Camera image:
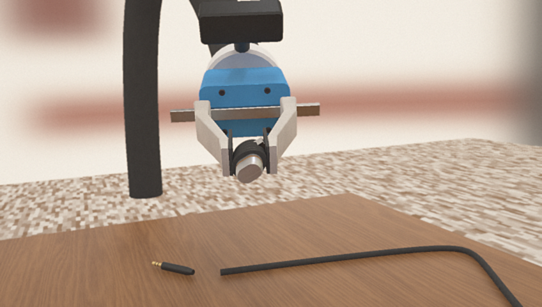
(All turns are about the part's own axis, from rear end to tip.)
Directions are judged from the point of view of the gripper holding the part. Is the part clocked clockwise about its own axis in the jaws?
yes
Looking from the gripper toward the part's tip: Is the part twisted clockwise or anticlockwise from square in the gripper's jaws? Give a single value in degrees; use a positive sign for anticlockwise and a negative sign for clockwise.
-30.8
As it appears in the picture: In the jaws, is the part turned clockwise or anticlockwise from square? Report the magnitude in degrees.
30.8° anticlockwise
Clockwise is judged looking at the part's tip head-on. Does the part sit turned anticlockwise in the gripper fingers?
yes
